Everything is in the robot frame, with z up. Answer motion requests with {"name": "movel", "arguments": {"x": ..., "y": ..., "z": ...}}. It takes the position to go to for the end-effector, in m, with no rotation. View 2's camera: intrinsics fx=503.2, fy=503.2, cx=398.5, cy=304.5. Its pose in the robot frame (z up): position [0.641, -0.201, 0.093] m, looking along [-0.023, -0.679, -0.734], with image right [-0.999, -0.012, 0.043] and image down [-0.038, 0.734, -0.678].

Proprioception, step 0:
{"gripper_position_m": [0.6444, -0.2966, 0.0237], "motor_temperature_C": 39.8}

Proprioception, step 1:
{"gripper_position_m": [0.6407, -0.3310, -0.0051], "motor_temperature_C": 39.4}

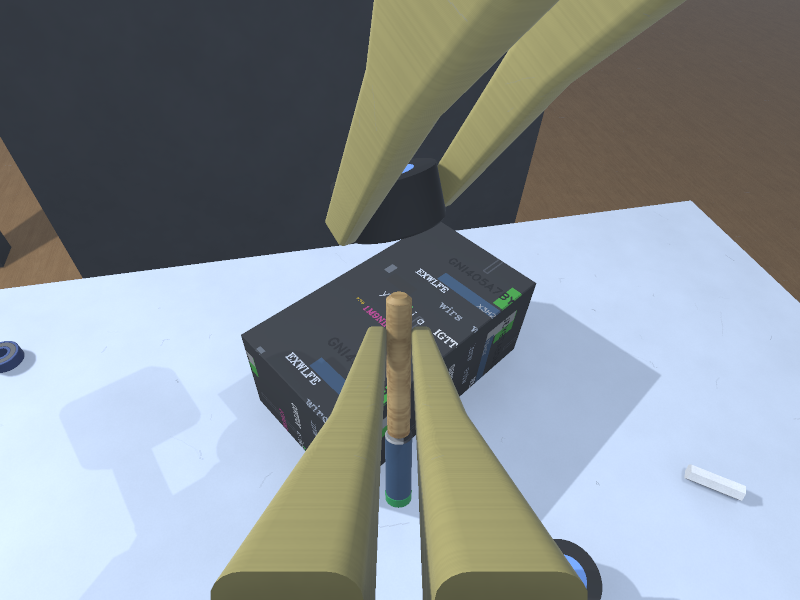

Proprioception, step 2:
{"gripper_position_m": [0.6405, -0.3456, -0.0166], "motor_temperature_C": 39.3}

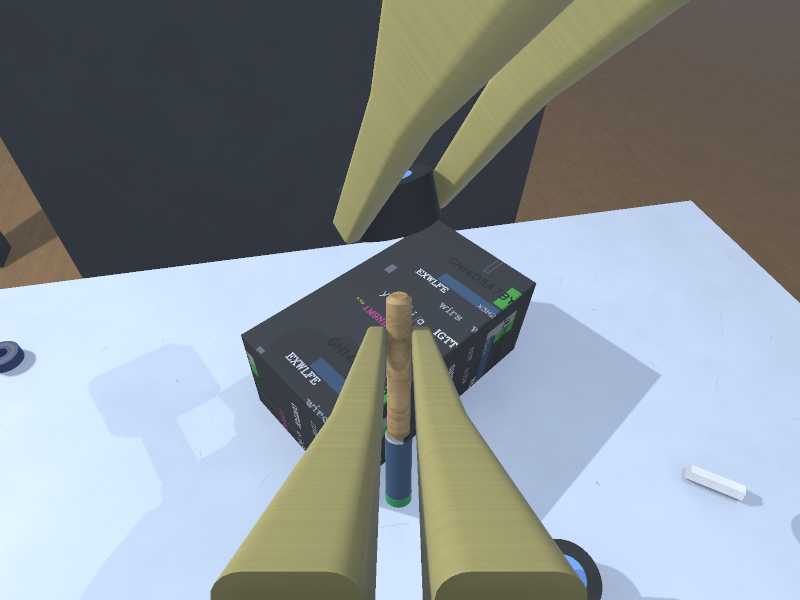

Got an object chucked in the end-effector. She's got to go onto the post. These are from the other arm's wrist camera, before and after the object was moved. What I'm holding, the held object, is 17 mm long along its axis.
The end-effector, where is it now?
[0.6405, -0.3456, -0.0166]
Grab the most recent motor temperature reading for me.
39.3 C
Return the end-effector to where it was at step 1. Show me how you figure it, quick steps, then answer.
Now at [0.6405, -0.3456, -0.0166]
Move by [0.0002, 0.0146, 0.0115]
x: 0.6405 + 0.0002 = 0.6407
y: -0.3456 + 0.0146 = -0.3310
z: -0.0166 + 0.0115 = -0.0051
=> {"name": "movel", "arguments": {"x": 0.6407, "y": -0.3310, "z": -0.0051}}
